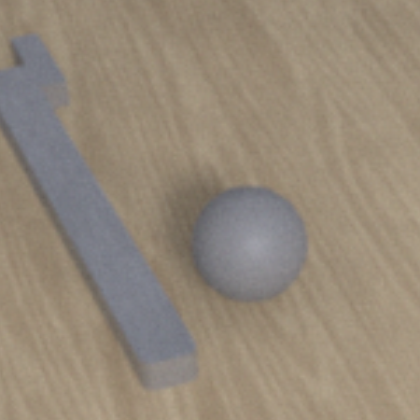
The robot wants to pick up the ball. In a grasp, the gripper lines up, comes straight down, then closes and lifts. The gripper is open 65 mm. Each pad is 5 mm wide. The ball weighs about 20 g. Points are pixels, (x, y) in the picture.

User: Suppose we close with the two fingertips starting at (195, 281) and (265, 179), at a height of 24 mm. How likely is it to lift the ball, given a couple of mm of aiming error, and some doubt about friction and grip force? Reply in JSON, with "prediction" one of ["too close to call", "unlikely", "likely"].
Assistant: {"prediction": "too close to call"}
